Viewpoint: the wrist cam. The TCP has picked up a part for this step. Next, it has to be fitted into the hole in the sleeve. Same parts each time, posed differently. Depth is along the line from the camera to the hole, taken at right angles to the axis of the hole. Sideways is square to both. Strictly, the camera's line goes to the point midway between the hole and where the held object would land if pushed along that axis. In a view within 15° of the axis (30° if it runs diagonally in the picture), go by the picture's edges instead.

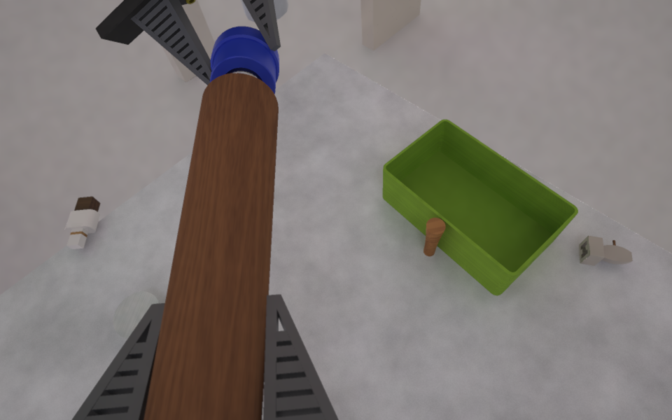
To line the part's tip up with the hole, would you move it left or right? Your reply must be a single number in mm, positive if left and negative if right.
0.0
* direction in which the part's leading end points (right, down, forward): [-0.10, -0.73, 0.67]

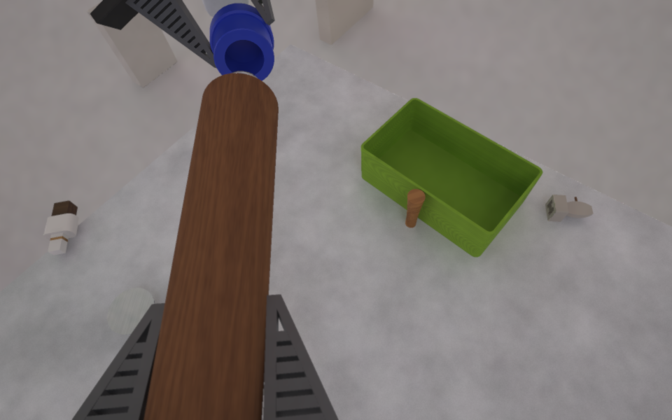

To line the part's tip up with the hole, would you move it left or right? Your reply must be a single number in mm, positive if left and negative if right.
-2.1
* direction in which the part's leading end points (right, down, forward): [-0.10, -0.73, 0.67]

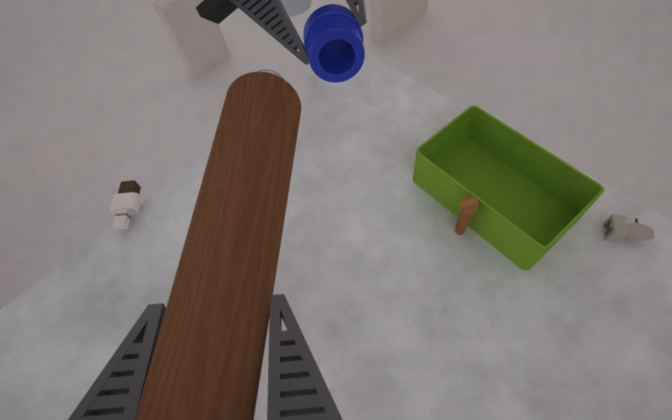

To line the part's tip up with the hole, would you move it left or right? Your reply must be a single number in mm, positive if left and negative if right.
-30.0
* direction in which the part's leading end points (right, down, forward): [0.00, -0.74, 0.67]

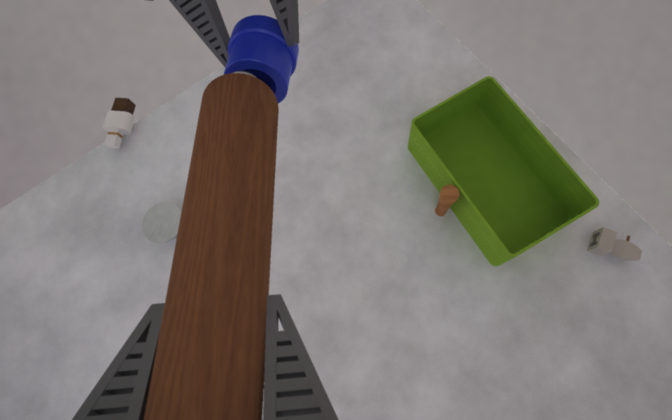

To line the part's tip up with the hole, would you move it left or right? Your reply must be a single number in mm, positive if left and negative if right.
-4.3
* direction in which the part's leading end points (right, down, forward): [-0.10, -0.73, 0.67]

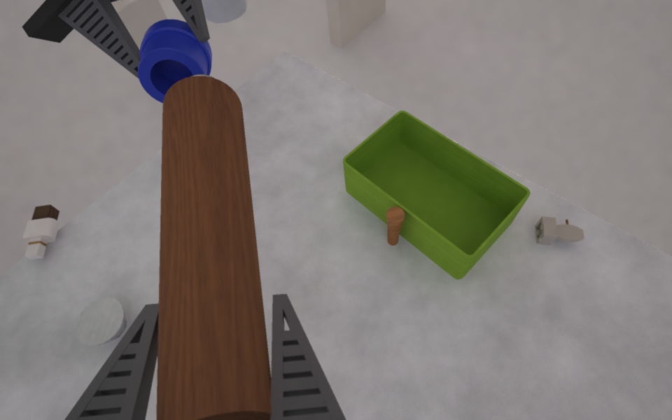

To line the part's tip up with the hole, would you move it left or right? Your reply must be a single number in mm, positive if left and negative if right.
11.6
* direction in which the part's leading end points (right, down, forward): [-0.24, -0.72, 0.65]
